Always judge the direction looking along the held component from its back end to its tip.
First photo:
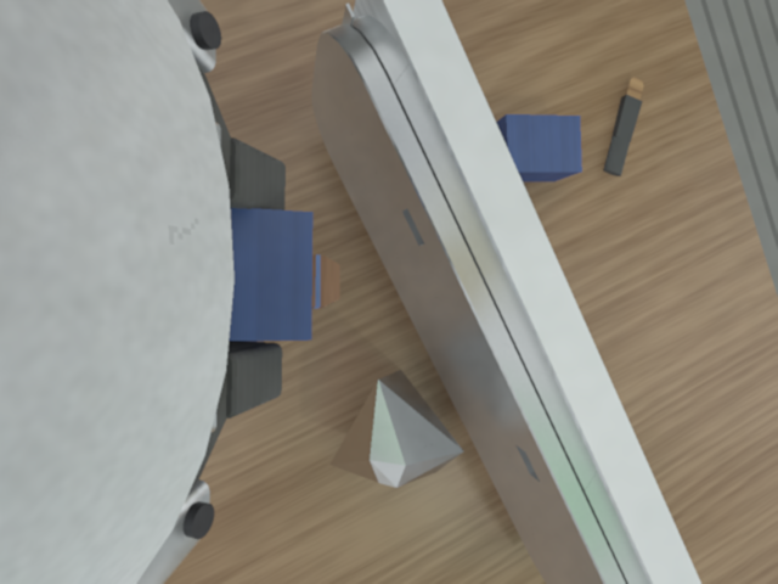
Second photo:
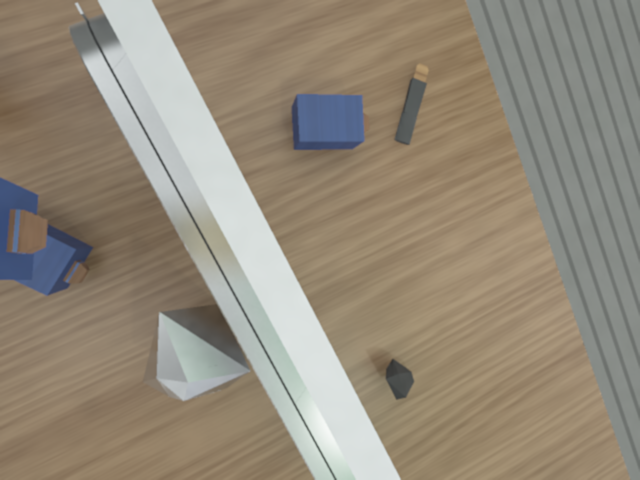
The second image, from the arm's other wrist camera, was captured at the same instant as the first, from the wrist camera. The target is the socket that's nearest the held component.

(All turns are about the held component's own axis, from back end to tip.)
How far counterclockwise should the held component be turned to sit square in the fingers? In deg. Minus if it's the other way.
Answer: -8
